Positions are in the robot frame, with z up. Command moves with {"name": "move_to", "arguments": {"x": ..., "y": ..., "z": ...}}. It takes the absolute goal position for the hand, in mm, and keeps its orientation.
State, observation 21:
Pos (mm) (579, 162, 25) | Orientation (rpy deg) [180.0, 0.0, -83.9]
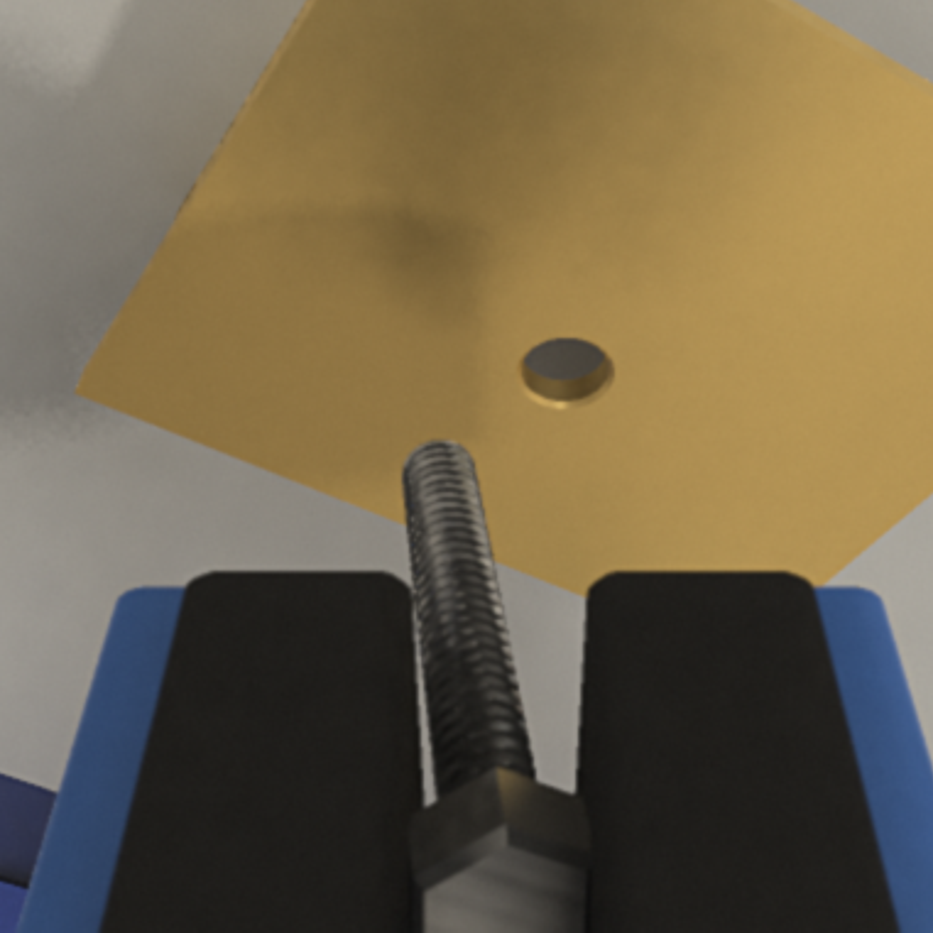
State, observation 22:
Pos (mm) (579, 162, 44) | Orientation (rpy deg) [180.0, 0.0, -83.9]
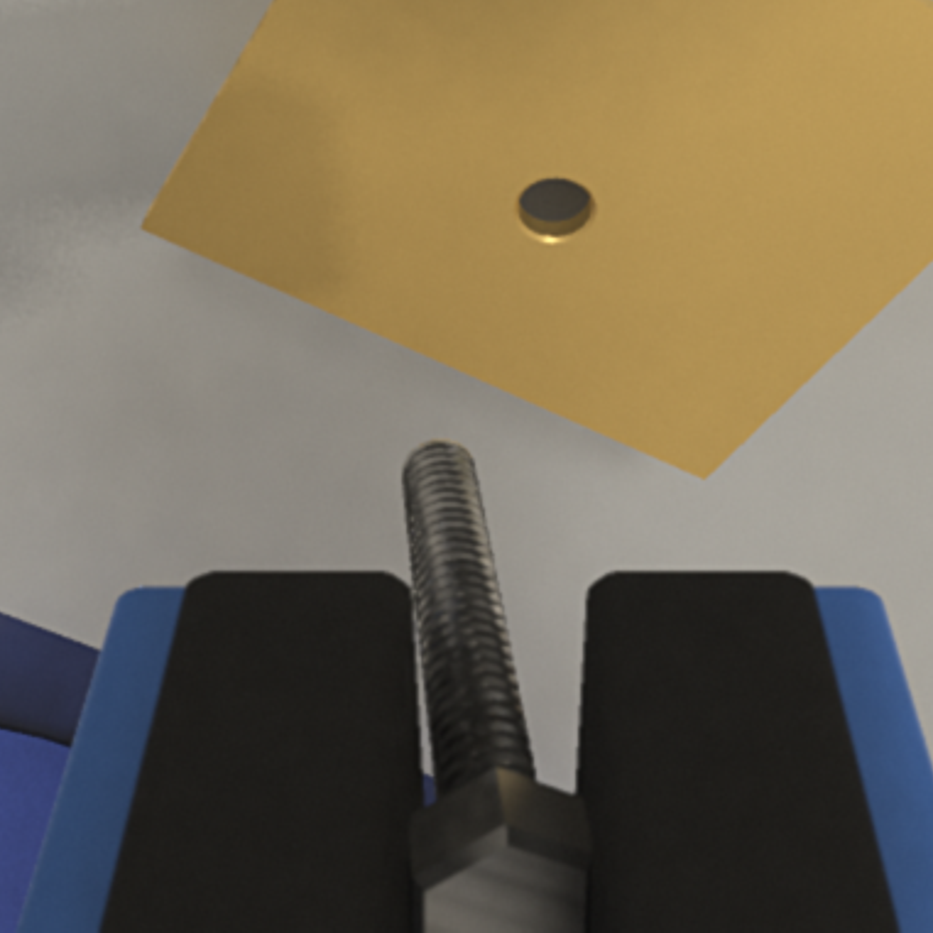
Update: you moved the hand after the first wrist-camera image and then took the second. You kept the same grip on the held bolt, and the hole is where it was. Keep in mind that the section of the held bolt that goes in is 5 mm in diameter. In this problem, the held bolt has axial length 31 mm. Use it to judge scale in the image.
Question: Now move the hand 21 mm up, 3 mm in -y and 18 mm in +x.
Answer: {"name": "move_to", "arguments": {"x": 597, "y": 159, "z": 65}}
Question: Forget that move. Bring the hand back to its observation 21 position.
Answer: {"name": "move_to", "arguments": {"x": 579, "y": 162, "z": 25}}
